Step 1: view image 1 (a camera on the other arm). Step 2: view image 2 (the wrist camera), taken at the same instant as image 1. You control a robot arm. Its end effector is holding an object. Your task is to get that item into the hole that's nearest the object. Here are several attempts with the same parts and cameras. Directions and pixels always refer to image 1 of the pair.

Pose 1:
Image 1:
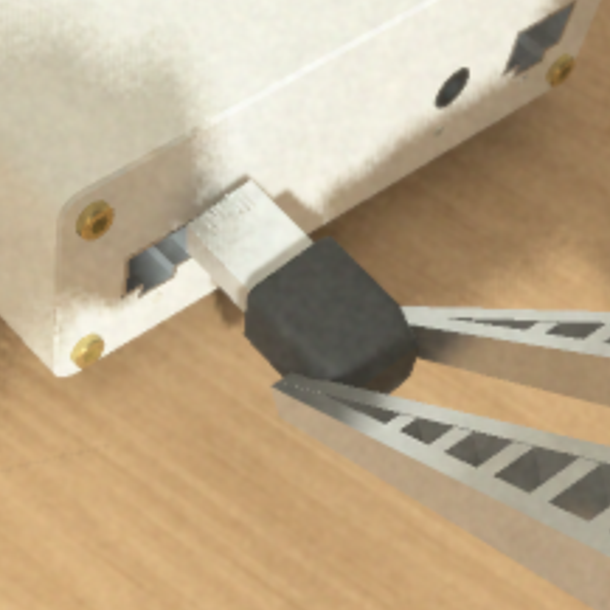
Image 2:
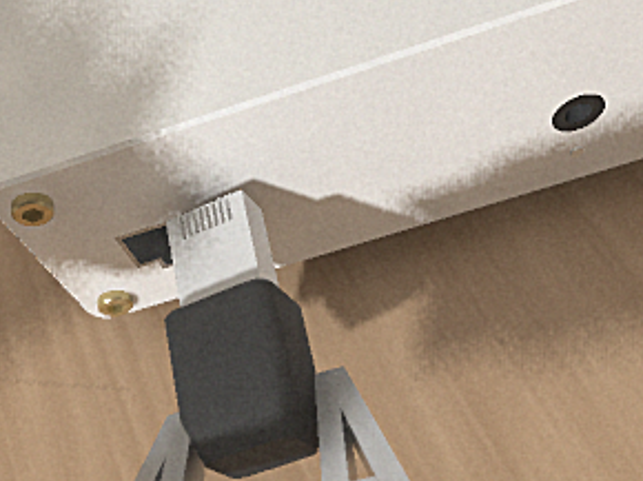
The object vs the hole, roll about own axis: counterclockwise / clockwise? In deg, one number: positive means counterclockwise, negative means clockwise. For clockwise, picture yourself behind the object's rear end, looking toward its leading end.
10
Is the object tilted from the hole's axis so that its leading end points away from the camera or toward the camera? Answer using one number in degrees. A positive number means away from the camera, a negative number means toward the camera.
-3
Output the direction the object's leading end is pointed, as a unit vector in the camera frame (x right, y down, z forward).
[-0.60, -0.74, 0.31]

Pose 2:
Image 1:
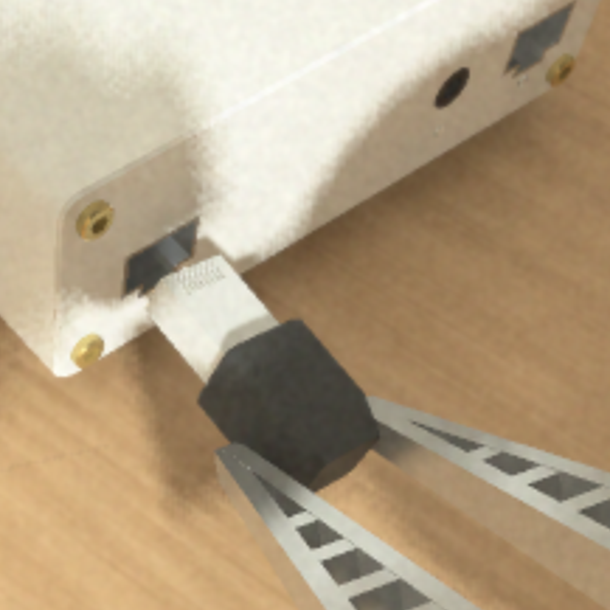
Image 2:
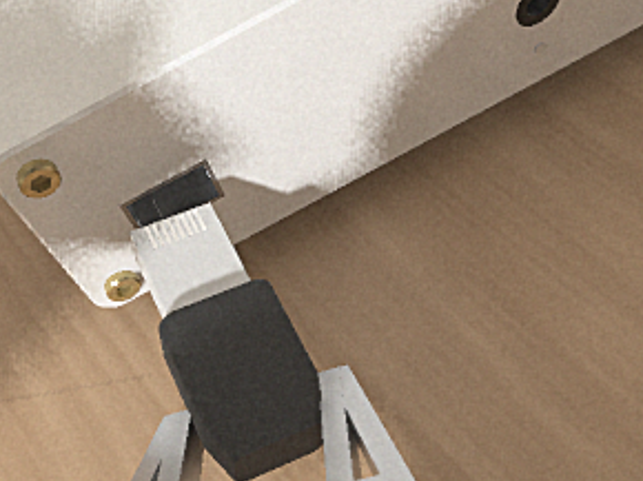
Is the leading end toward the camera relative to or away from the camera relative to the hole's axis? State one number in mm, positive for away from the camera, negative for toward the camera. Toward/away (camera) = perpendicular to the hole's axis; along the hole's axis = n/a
-3.2
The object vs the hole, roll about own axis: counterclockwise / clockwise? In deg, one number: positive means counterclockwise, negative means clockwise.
-14
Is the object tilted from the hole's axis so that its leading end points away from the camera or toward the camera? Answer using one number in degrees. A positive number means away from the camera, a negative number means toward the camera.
-7
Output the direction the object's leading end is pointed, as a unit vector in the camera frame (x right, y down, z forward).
[-0.58, -0.77, 0.24]

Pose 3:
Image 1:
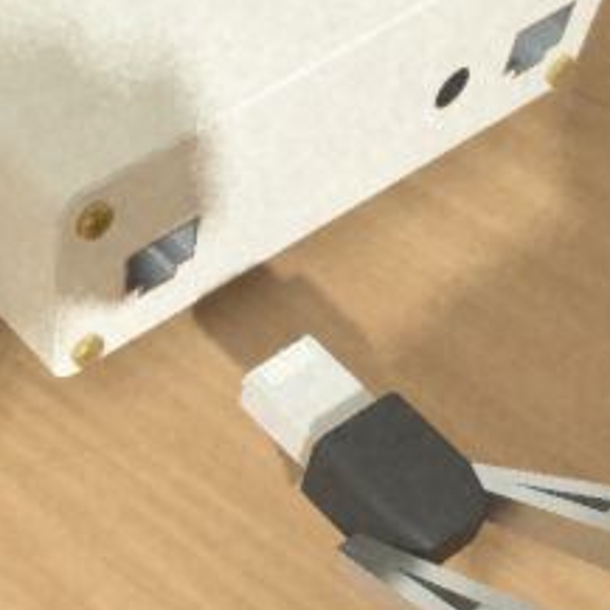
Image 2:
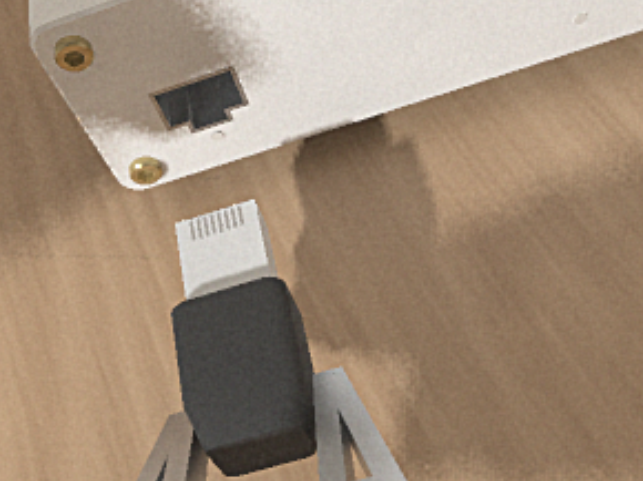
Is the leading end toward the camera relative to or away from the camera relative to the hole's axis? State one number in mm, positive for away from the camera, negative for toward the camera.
0.0
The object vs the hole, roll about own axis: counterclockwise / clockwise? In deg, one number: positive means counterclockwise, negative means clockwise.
0
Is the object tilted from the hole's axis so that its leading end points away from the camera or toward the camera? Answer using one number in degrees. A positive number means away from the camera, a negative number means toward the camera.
0
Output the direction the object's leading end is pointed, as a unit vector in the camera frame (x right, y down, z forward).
[-0.60, -0.71, 0.37]
